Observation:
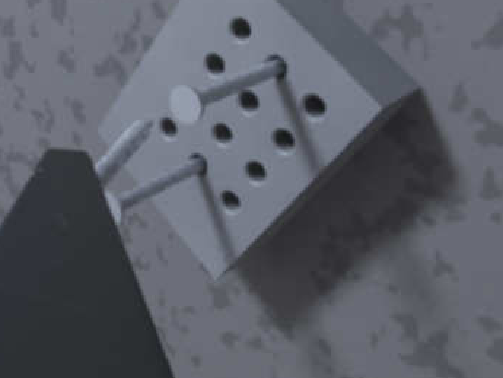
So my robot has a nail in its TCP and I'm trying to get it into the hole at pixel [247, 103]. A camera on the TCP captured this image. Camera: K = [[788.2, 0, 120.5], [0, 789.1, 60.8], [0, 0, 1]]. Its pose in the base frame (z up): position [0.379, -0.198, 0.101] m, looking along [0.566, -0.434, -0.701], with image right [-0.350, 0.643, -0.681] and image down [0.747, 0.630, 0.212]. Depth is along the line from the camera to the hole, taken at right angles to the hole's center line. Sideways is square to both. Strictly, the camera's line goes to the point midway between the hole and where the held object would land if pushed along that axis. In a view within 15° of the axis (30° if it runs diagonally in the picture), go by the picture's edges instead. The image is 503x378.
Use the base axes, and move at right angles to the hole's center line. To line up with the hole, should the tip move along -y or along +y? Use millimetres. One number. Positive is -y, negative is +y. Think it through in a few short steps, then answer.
Move toward the bottom of the picture ≈ 4.3 mm, along [0.50, 0.87, 0.00]
Move to the far side ≈ 8.7 mm, along [0.87, -0.50, 0.00]
y: 4.3 × 0.87 + 8.7 × -0.5 = -0.6 mm
Answer: 0.6

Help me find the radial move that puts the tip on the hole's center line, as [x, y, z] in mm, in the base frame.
[9.7, -0.5, 0.0]

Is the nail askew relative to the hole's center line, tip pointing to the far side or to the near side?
Far side

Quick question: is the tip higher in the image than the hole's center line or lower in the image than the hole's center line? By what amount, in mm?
Higher, 4.3 mm

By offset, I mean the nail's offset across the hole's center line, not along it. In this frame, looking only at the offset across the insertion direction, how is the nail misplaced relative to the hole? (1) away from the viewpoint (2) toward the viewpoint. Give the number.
2

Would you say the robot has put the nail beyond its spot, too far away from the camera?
No

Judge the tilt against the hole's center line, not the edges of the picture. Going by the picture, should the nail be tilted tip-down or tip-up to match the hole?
tip-down

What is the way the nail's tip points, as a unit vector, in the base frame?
[0.14, -0.34, -0.93]
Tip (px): (152, 117)
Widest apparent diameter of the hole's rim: 22 px
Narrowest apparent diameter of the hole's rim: 17 px
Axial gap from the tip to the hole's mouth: 35.9 mm
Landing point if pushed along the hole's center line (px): (271, 69)
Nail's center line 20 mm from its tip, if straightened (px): (63, 153)
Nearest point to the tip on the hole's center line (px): (129, 155)
